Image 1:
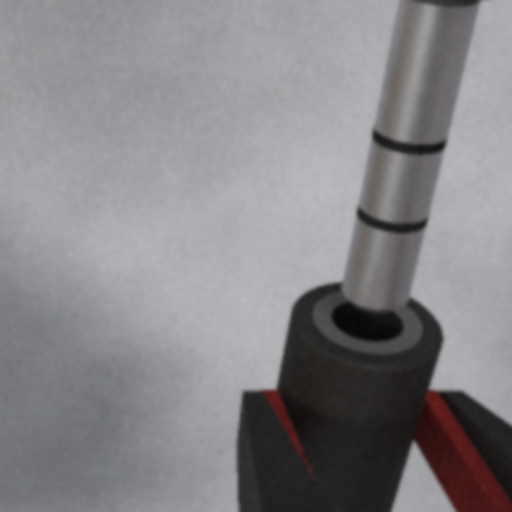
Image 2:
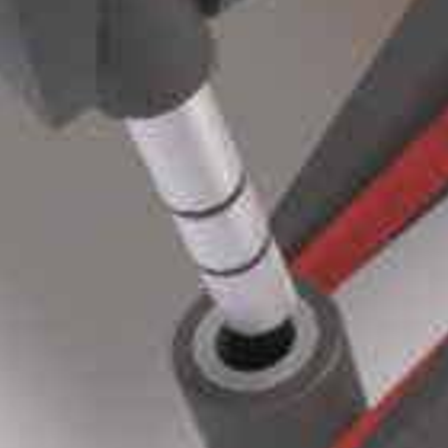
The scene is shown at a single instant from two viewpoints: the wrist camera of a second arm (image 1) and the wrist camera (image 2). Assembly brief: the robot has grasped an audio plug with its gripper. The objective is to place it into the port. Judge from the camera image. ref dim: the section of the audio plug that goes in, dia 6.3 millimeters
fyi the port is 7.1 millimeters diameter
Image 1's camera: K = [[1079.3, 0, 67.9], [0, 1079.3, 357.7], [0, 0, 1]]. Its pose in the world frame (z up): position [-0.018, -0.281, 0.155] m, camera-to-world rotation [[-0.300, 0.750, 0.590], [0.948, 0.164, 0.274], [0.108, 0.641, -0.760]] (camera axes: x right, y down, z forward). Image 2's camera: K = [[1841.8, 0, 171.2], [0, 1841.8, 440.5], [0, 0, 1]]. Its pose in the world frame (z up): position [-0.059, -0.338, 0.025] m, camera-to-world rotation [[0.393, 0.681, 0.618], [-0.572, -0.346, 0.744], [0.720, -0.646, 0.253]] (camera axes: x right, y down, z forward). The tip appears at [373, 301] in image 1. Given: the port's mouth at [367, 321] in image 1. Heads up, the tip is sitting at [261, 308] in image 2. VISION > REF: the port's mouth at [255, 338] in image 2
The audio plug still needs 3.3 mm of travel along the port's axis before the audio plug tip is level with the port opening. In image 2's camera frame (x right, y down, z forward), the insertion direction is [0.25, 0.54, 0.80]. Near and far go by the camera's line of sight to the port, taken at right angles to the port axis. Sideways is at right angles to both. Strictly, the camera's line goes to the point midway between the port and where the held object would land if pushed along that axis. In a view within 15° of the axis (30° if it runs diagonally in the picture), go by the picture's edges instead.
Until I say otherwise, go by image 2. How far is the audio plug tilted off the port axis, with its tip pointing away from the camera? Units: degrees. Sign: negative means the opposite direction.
1

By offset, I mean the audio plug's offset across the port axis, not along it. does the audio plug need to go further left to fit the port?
yes
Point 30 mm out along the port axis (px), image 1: [440, 25]
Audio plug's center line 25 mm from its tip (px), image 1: [429, 44]
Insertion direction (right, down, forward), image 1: [-0.03, 0.79, 0.61]
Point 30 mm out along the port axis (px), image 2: [164, 91]
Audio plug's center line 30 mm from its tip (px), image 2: [149, 66]
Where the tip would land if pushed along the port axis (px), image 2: [269, 331]
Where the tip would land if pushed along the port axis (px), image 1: [366, 328]
